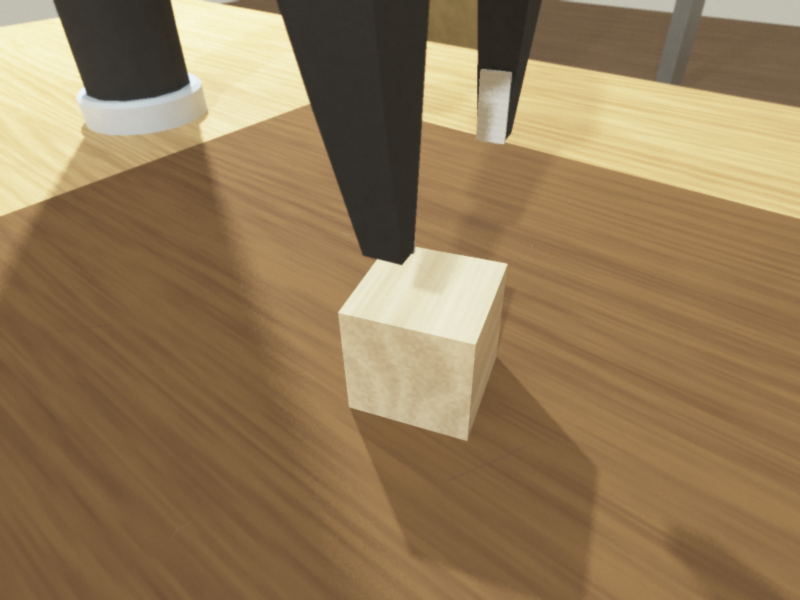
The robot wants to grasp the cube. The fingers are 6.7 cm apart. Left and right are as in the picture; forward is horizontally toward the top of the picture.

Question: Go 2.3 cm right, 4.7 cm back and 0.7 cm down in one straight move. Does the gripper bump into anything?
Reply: No.
